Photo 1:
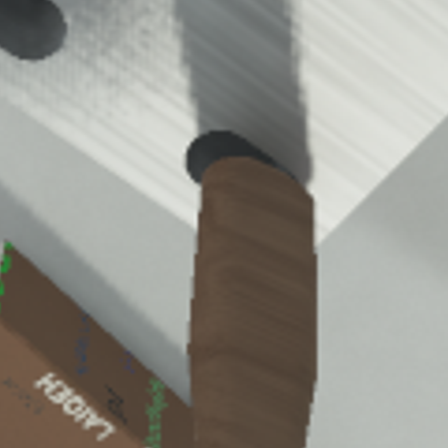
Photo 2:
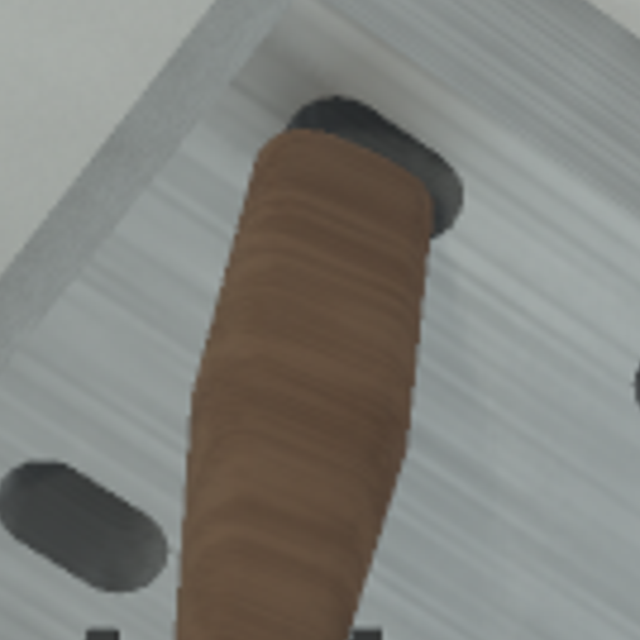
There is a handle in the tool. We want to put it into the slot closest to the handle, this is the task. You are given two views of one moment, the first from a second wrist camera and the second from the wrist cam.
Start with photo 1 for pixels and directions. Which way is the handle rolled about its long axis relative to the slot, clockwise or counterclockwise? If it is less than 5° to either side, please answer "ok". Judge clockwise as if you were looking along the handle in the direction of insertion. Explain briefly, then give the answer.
Across its leading end, its midline runs from (227, 165) to (291, 194)
Matched to the slot, that would run from (231, 160) to (287, 199)
So it's rolled about 12° counterclockwise
Final answer: Counterclockwise
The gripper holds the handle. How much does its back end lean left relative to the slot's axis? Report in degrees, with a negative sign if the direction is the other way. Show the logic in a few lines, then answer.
Leading end at (259, 179)
50 mm back along its center line: (249, 435)
If it were straight, that would be at (249, 435)
The difference has a component of 0.0 px right
At about 9.78 px/mm, that's 0.0 / 9.78 = 0.0 mm
Its back end leans asin(0.0 / 50) = 0° that way
Final answer: 0
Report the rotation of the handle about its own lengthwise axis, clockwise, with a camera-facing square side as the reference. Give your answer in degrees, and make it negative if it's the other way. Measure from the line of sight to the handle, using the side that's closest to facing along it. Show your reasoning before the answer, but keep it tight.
Across its leading end, its midline runs from (227, 165) to (291, 194)
Square to the camera, that would run from (223, 178) to (295, 181)
So it's rolled about 26° clockwise
Final answer: 26
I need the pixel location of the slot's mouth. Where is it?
(242, 177)
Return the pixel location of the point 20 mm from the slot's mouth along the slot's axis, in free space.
(237, 267)
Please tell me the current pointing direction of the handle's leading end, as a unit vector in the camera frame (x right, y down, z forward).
[0.03, -0.60, 0.80]
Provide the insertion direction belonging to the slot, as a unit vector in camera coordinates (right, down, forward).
[0.03, -0.60, 0.80]
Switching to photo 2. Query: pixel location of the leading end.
(347, 169)
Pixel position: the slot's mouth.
(373, 171)
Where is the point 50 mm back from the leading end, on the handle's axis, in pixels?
(278, 533)
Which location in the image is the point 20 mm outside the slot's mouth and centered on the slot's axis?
(353, 293)
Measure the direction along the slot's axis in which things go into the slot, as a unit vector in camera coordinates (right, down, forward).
[0.00, -0.32, 0.95]
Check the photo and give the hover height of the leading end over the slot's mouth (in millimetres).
0.2 mm
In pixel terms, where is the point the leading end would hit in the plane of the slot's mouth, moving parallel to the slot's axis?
(347, 168)
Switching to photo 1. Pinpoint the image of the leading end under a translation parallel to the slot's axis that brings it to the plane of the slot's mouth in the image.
(259, 179)
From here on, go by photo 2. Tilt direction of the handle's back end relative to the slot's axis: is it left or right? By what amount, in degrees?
0°
